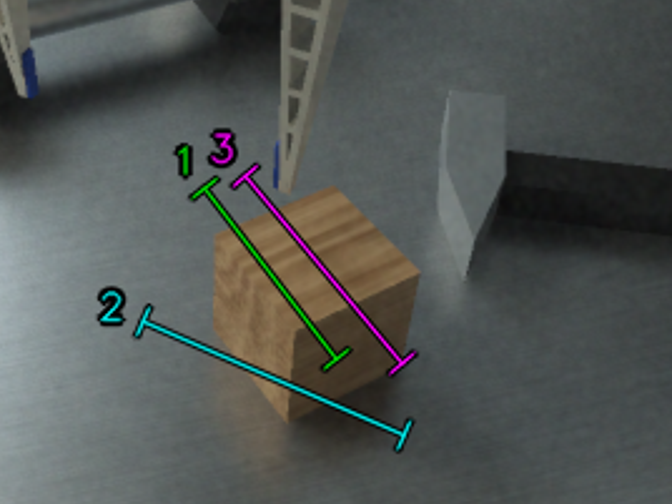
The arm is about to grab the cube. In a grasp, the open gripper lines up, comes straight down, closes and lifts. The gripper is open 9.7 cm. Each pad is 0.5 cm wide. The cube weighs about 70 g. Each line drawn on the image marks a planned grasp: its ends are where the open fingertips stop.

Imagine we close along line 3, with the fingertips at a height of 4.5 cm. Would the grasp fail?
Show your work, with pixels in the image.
Open fingertips: (245, 176) and (402, 363)
Way in: clear.
The fingers overlap it by 0.4 cm from their tips.
Width at the pads: 4.8 cm
Once gripped, the pads press on it head-on.
Weight: about 70 g
Center of mass: (310, 302), 0.1 cm horizontally from the middle of where it's gripped
The pads can hold that.
Answer: No.
